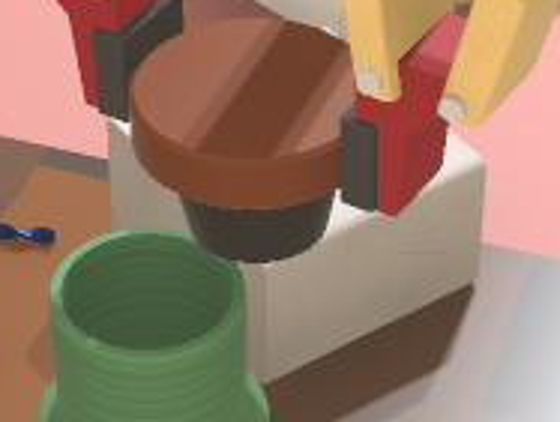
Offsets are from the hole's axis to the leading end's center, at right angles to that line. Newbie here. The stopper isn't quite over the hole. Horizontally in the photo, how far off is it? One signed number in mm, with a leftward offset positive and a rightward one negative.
-20.1 mm
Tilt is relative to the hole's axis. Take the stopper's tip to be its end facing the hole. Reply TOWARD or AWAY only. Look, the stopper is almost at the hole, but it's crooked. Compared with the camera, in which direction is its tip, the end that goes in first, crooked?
TOWARD
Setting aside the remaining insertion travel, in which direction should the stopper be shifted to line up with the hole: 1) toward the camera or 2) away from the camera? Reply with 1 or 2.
1
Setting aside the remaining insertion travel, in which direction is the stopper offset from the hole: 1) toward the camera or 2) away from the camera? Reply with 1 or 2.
2
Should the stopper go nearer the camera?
Yes
